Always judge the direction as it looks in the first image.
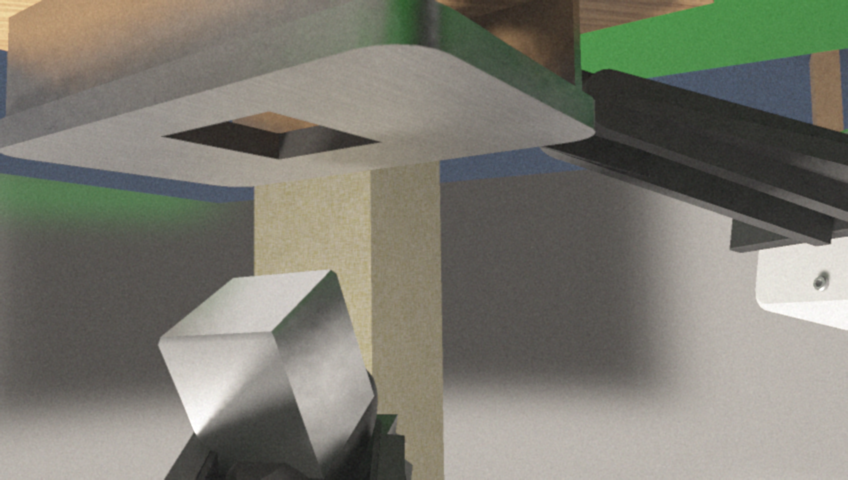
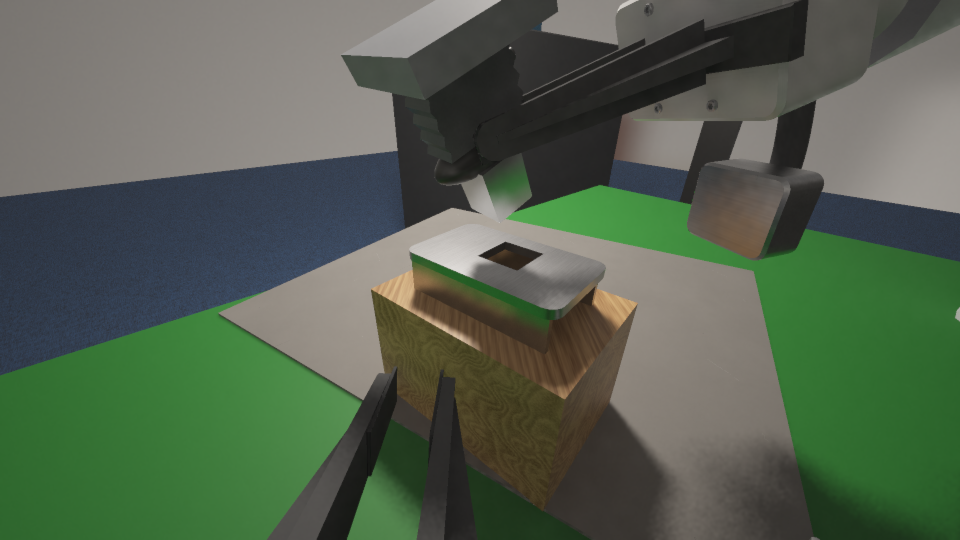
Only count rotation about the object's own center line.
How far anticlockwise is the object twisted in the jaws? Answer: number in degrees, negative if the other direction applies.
-18.6
